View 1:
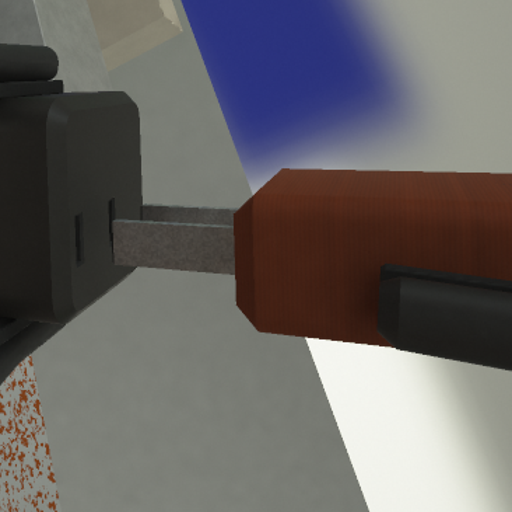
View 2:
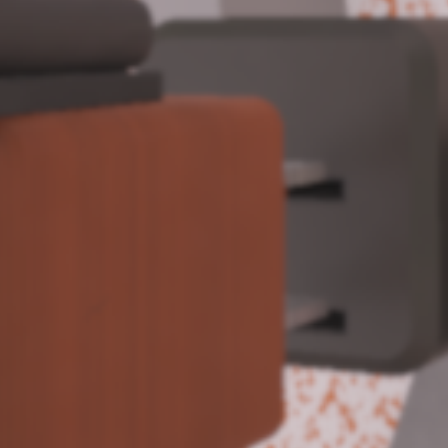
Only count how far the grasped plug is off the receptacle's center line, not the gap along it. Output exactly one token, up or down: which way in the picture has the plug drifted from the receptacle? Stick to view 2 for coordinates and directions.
up

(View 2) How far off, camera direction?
1 mm too close to the camera.

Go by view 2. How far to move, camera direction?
1 mm away from the camera.
